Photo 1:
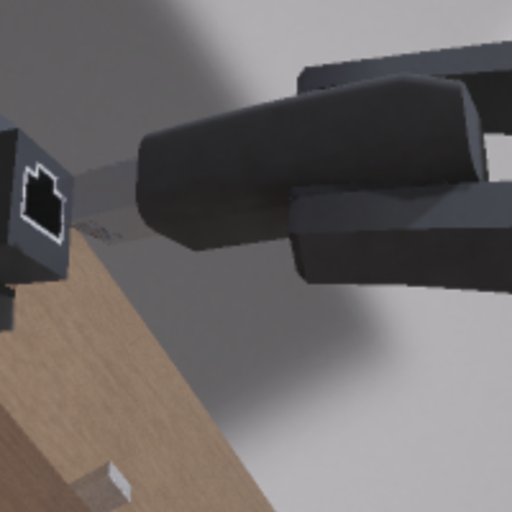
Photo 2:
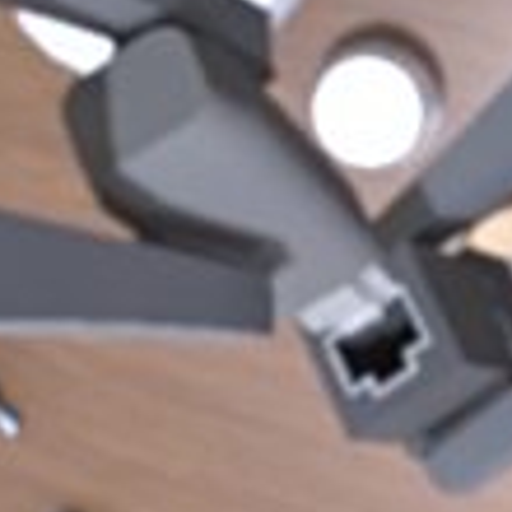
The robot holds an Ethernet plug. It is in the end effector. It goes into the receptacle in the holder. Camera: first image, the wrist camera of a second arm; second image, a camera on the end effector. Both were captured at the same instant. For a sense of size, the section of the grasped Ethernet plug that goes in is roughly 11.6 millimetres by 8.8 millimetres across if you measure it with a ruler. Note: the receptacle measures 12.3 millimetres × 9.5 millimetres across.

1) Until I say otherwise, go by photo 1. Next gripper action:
Swing the Ethernet plug's tail end 5° down in the image and 15° away from the camera, pivoting on its tip. Move the Ethernet plug 1.9 mm up in the image and 5.3 mm away from the camera. Then guide it straight in.
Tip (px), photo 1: (87,213)
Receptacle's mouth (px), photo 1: (44,206)
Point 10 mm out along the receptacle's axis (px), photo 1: (101,199)
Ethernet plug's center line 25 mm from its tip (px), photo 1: (237,180)
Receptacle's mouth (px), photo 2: (376,340)
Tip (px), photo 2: (346,288)
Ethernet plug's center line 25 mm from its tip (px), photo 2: (268,219)
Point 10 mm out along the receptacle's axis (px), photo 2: (333,333)
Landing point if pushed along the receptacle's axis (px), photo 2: (387,298)
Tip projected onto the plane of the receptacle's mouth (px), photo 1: (29,220)

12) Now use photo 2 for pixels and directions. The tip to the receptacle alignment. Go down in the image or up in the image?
Down
